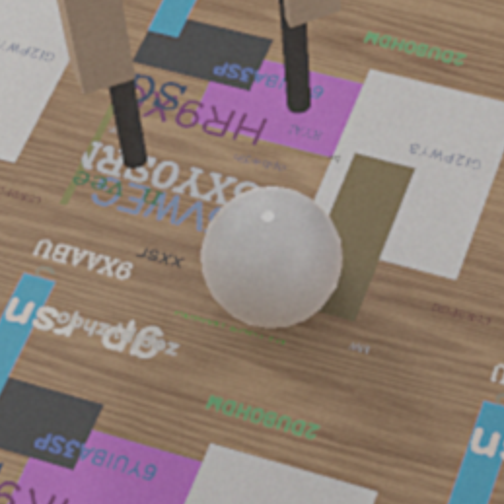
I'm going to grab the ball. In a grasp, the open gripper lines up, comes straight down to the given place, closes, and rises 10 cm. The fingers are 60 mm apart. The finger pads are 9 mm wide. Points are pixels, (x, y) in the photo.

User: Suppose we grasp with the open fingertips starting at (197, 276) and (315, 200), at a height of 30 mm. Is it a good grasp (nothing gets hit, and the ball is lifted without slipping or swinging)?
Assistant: Yes.
